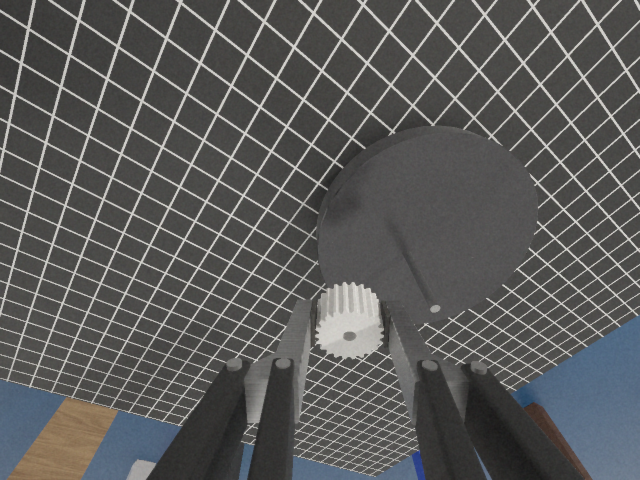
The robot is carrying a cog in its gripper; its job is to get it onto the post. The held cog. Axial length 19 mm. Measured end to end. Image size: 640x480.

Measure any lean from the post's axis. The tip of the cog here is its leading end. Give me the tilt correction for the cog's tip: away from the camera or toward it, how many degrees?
Toward the camera, 2.6°
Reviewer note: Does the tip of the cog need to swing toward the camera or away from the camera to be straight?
The tip needs to swing 2.6° toward the camera.
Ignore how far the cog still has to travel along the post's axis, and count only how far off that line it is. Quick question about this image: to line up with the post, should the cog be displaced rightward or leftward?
It should be displaced rightward.
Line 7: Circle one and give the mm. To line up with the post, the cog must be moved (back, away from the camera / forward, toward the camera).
Back, away from the camera, 23.1 mm
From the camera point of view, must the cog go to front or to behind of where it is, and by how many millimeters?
To behind, 23.1 mm
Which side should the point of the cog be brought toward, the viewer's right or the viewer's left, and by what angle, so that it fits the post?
The viewer's left, 4.2°
